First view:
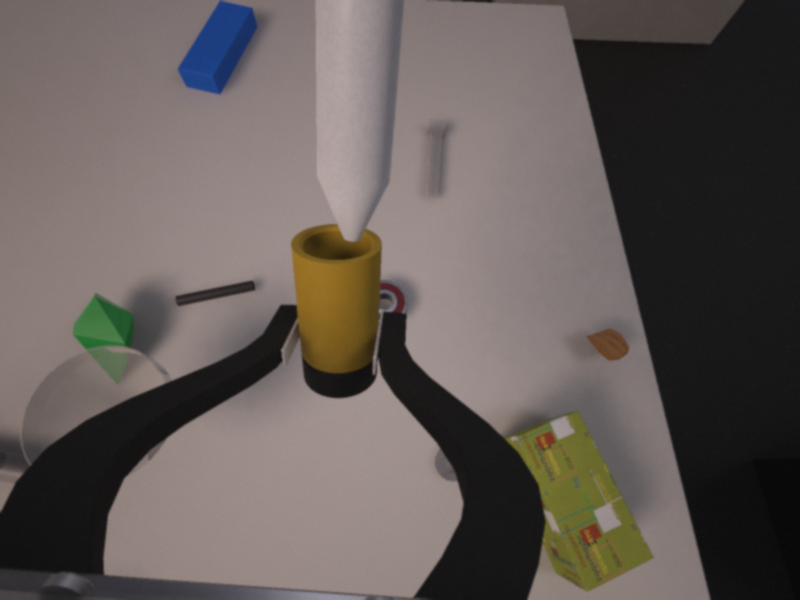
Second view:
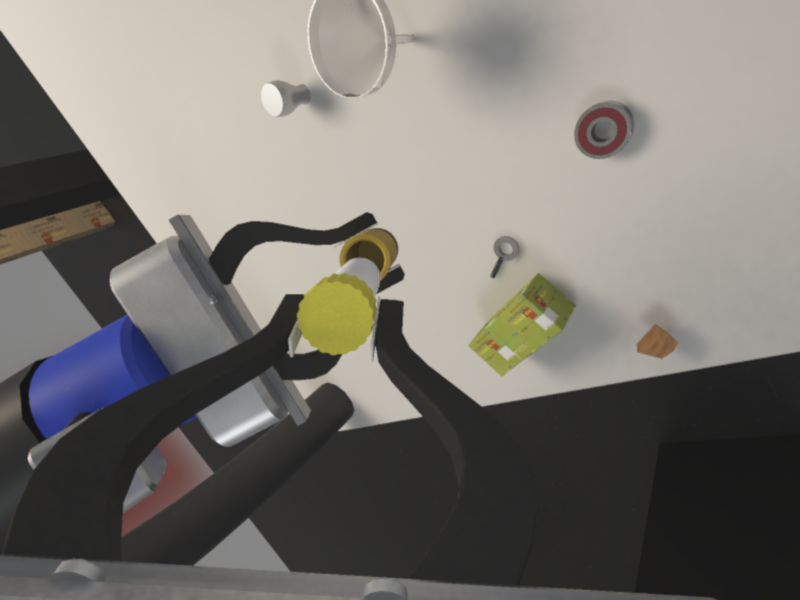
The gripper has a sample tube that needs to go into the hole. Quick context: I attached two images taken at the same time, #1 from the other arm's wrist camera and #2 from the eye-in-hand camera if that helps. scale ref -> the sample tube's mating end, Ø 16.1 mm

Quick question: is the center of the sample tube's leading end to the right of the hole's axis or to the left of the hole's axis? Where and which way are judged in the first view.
Right

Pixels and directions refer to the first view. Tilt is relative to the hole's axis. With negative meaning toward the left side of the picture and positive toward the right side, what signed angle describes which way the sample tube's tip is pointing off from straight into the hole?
-2°

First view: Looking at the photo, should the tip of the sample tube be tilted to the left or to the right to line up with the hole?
To the right.

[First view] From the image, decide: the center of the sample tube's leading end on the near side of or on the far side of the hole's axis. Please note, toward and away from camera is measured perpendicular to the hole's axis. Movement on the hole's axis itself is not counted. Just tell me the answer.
Near side

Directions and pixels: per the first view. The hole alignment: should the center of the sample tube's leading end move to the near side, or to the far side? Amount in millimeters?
3 mm to the far side

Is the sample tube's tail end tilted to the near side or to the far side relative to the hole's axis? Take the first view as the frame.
Far side

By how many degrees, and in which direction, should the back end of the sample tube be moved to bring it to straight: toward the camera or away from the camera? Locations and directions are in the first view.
3°, toward the camera
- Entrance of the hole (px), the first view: [337, 242]
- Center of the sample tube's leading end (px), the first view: [352, 238]
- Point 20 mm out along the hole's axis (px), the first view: [334, 160]
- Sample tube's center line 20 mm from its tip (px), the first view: [355, 151]
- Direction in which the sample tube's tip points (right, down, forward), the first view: [-0.09, 0.86, 0.51]
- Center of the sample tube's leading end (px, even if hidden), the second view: [363, 271]
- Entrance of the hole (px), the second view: [364, 260]
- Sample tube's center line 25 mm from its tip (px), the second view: [357, 283]
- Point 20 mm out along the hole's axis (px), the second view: [356, 267]
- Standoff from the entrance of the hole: 3 mm
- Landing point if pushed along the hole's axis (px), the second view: [364, 270]
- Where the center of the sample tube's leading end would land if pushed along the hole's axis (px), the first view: [352, 247]

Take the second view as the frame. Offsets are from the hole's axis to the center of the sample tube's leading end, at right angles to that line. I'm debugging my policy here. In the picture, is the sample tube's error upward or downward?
Downward

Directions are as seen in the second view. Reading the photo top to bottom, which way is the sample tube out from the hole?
Toward the bottom
